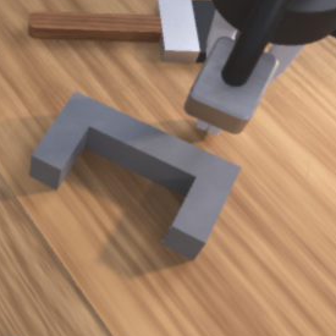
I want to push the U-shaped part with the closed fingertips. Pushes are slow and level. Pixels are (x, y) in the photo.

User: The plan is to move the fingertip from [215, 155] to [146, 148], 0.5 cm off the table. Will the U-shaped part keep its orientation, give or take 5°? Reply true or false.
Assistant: true
